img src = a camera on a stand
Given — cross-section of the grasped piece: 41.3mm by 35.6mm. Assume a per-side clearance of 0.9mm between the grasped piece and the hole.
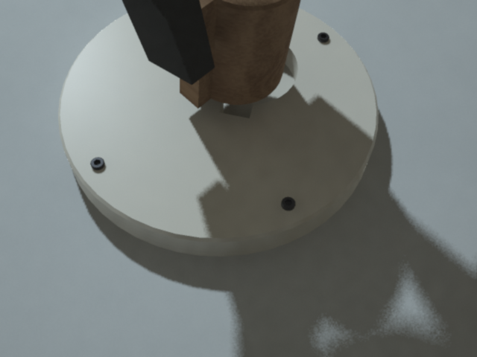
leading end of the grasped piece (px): [234, 66]
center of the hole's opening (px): [248, 66]
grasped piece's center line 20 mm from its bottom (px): [239, 28]
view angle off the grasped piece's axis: 38°
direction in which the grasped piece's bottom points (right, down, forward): [-0.08, 0.45, 0.89]
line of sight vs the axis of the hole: 43°
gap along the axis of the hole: 5.3 mm
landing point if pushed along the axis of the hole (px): [234, 75]
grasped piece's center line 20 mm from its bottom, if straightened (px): [235, 25]

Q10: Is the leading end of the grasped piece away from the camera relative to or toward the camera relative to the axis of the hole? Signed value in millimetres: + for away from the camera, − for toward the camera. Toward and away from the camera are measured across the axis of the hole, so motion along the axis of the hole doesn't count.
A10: -5.2

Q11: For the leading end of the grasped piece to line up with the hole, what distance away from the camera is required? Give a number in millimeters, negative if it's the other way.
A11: 5.2

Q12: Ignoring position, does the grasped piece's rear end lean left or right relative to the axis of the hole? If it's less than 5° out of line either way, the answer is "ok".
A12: ok

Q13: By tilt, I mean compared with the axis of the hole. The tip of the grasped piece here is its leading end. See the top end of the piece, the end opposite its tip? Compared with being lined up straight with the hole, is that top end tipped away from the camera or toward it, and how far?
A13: Toward the camera, 5 degrees.

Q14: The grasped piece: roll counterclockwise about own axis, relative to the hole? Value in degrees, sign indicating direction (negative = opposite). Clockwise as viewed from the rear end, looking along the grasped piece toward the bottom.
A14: -31

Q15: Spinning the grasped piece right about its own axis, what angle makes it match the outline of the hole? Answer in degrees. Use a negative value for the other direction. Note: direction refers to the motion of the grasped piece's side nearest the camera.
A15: 31
